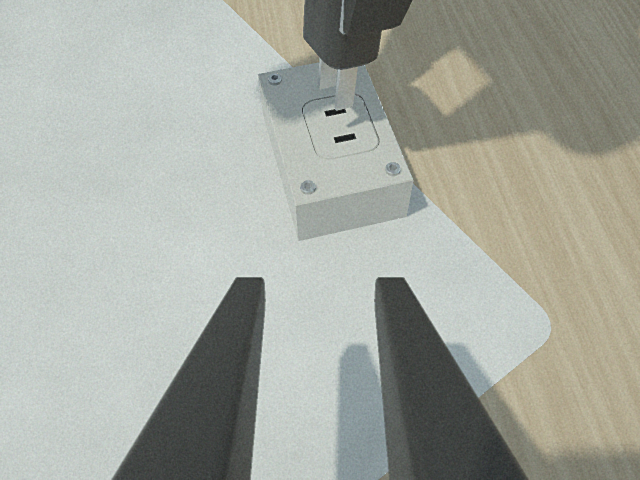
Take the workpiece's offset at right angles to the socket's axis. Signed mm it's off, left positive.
2.0 mm

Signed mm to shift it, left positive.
-2.0 mm

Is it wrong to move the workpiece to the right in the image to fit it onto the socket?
No

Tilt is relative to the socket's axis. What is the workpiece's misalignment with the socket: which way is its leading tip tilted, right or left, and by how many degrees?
Left, 4.0 degrees

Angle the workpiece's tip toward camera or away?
away

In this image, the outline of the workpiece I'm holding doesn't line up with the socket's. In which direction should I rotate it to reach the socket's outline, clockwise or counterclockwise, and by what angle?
Clockwise, 11.6°.

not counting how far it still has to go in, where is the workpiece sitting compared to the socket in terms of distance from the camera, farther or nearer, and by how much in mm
farther, 3.4 mm
